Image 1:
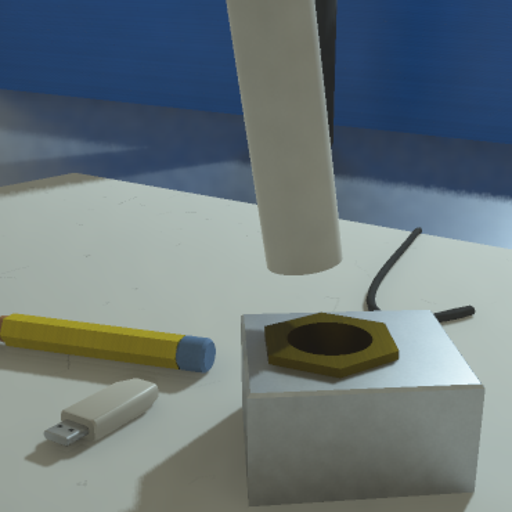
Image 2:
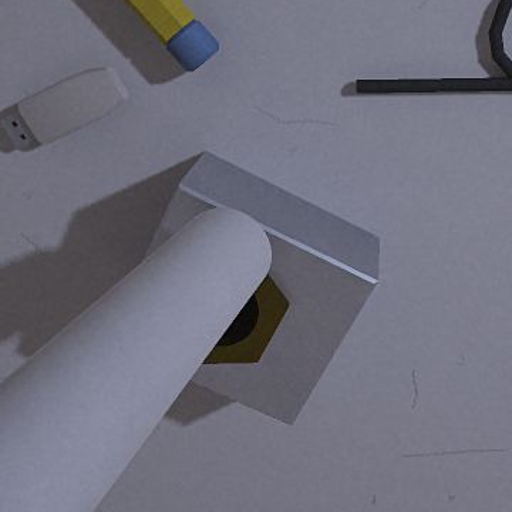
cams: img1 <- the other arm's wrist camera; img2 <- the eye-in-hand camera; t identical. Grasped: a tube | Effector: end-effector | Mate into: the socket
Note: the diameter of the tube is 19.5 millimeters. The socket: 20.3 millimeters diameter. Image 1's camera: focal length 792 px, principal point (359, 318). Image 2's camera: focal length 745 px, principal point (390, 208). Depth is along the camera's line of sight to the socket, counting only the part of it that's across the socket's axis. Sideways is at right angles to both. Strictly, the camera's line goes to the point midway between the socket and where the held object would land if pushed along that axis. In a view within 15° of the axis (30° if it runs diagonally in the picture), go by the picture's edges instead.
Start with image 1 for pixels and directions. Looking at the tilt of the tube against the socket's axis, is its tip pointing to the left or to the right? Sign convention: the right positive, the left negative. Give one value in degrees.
8

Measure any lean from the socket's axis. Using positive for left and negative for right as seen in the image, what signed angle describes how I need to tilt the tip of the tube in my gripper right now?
8°

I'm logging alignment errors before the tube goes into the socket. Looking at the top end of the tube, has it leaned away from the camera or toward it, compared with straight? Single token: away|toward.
toward

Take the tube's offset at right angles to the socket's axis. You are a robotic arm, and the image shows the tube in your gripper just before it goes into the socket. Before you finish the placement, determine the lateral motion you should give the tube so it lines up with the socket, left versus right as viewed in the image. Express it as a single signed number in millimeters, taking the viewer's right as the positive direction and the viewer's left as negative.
+6 mm

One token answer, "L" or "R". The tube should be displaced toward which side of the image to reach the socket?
R

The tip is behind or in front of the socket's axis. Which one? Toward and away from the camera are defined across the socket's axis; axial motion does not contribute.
behind

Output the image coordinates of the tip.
(304, 261)

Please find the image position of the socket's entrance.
(329, 338)

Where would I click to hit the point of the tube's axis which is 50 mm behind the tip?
(277, 56)

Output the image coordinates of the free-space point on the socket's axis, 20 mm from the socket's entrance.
(332, 256)

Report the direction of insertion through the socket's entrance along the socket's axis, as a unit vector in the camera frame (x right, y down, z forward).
[-0.04, 0.93, 0.36]

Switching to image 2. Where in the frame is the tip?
(227, 251)

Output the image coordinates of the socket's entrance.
(215, 309)

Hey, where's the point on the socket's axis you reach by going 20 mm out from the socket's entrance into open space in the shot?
(195, 354)

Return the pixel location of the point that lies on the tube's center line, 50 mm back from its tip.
(111, 374)

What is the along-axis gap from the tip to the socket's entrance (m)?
0.012 m

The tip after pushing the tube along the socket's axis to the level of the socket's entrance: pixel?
(238, 229)

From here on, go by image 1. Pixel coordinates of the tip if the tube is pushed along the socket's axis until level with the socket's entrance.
(304, 306)
